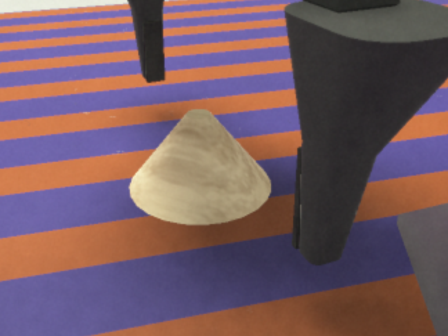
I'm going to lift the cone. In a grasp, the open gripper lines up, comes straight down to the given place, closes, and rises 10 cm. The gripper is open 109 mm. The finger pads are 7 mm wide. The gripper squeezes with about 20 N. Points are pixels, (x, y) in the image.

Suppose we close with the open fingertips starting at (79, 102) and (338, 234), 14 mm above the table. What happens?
It slips out of the fingers as they lift.
